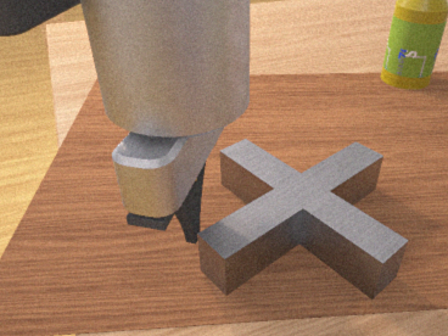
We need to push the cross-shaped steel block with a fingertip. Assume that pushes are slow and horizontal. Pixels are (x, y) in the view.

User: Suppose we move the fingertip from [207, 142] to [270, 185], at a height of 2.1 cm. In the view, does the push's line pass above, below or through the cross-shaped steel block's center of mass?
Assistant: Through it

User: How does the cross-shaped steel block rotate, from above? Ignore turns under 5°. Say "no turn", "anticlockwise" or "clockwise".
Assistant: no turn
